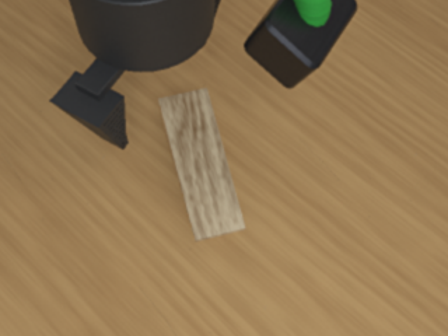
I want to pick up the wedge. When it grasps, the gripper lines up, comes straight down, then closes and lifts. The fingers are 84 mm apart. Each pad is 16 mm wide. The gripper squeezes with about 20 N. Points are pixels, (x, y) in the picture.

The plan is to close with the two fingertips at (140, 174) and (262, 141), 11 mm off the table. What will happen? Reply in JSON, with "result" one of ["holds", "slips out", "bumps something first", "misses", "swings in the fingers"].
{"result": "holds"}
